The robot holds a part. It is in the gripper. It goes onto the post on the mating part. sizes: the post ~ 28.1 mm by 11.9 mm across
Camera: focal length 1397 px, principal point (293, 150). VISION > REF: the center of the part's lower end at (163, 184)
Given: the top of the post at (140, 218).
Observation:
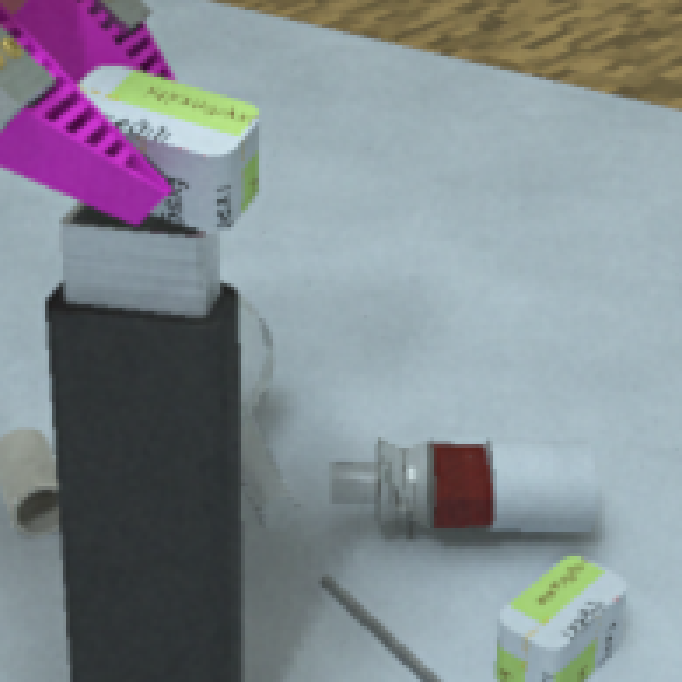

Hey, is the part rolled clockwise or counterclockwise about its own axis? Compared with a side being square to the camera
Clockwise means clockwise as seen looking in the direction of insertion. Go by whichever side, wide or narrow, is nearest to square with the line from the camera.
Clockwise
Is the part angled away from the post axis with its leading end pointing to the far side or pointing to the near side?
Far side
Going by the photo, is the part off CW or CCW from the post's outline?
It's off 12° CW.
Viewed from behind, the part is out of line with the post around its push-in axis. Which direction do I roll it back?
Counterclockwise
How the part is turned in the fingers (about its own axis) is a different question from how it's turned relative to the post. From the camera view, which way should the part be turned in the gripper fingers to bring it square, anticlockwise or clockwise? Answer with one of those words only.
anticlockwise
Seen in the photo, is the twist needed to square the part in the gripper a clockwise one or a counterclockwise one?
It's a counterclockwise twist.
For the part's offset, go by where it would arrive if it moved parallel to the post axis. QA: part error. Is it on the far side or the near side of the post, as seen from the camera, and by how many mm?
Near side, 4 mm
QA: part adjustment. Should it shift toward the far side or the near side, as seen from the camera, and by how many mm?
Far side, 4 mm
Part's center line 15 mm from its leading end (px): (161, 117)
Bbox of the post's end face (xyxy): [57, 199, 221, 238]
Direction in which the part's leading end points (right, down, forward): [-0.03, 0.80, 0.60]
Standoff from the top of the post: 8 mm
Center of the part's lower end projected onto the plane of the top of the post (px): (164, 227)
